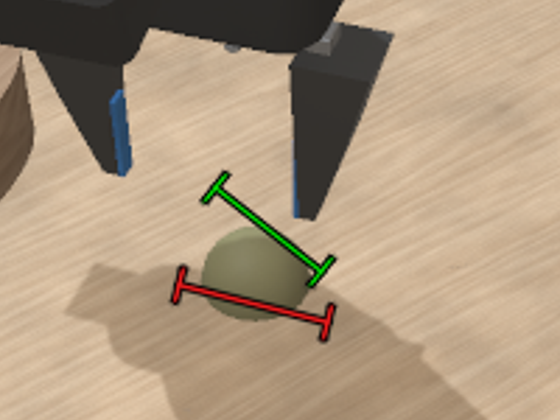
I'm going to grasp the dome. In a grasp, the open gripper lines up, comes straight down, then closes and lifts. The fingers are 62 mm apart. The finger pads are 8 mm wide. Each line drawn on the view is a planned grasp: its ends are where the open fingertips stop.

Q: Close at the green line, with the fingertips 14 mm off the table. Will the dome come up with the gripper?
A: No.
